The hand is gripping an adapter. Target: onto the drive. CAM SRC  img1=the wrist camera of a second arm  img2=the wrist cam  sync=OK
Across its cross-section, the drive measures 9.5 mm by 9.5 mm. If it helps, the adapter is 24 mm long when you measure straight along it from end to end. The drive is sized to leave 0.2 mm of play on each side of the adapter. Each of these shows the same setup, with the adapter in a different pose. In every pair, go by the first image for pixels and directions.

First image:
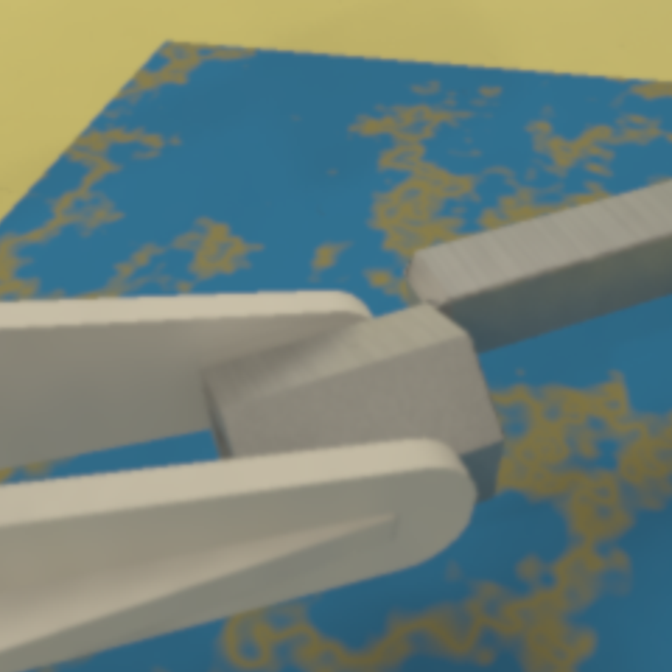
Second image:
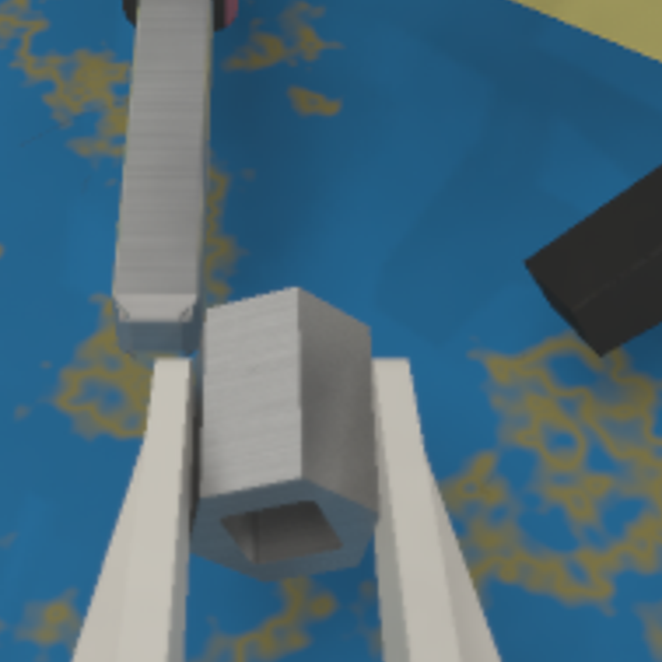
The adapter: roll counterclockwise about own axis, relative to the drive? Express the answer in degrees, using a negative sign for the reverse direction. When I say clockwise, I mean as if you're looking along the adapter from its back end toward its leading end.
20.6
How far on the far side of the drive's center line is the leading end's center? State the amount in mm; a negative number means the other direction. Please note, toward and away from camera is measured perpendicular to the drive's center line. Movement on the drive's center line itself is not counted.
-9.1
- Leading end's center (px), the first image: (462, 398)

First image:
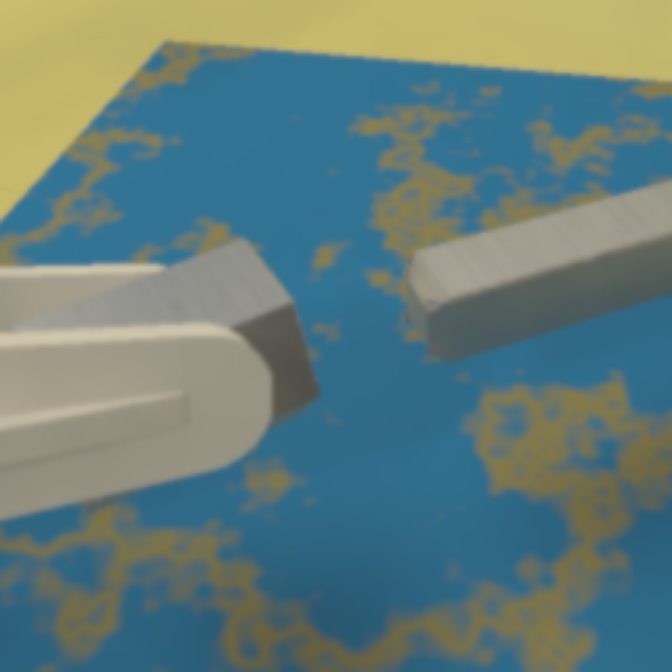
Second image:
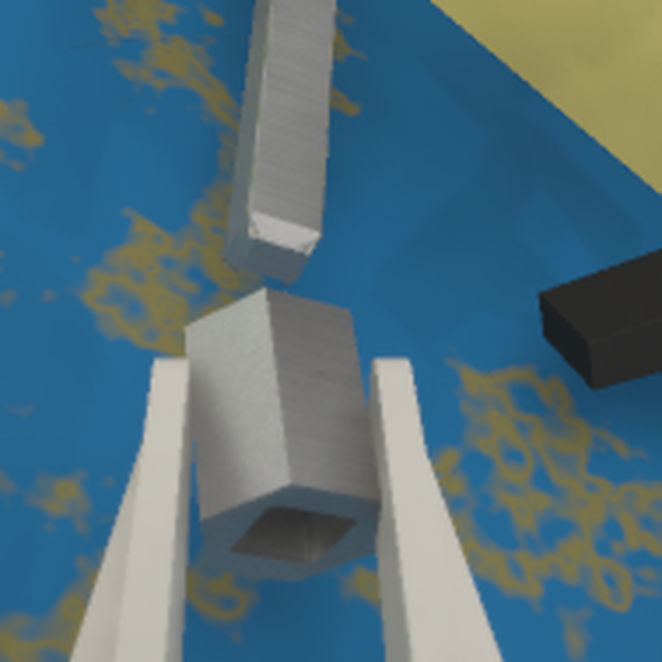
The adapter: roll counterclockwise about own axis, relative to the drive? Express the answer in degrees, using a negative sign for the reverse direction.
-7.5
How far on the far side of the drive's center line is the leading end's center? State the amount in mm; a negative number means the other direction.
-1.9
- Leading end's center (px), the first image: (273, 329)

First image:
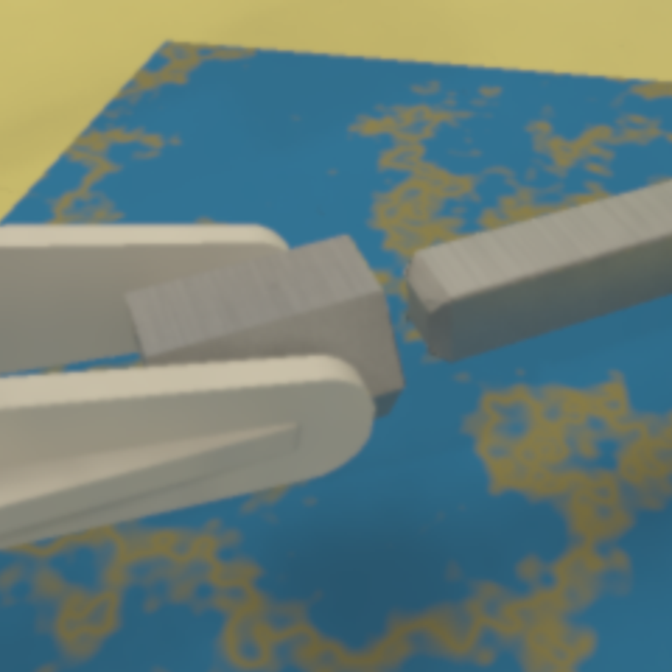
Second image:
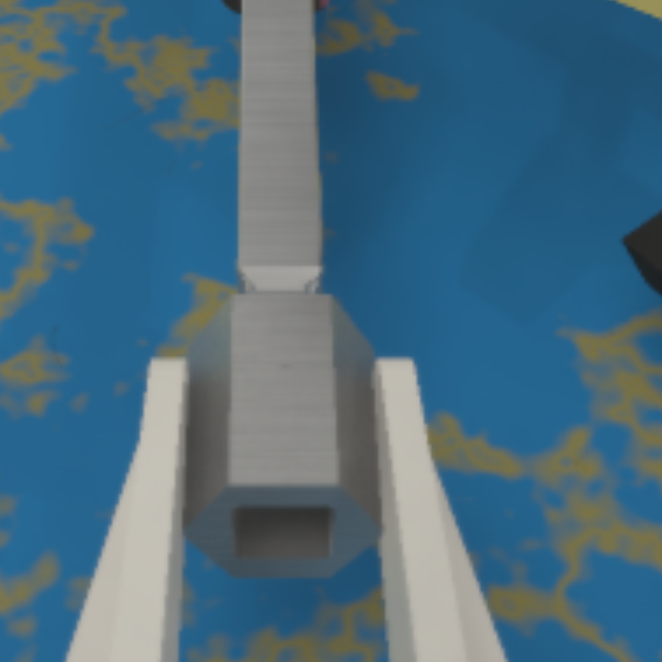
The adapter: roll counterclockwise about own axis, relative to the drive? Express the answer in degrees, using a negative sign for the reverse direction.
0.0
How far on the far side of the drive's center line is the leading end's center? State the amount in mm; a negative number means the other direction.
0.0
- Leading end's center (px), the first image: (370, 325)
